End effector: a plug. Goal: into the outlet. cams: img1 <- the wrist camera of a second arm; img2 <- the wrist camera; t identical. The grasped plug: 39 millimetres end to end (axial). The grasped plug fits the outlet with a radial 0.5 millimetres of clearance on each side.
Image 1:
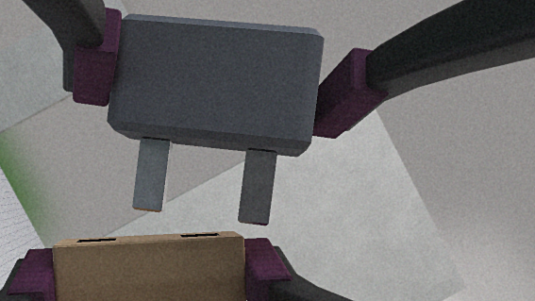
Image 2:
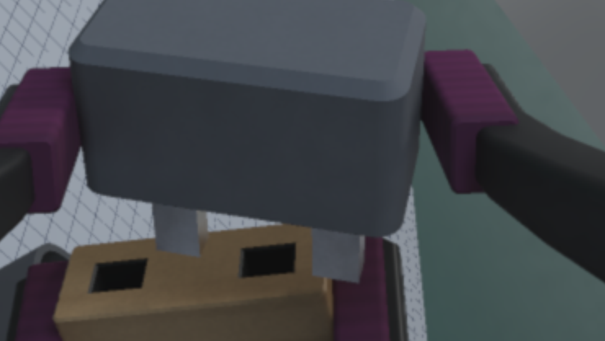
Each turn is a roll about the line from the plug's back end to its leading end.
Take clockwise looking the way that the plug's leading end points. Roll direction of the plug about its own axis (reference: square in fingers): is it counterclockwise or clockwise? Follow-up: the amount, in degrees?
clockwise, 16.3°

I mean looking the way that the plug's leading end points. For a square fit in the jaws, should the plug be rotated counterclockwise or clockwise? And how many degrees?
counterclockwise, 16.3°

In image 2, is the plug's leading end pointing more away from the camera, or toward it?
away
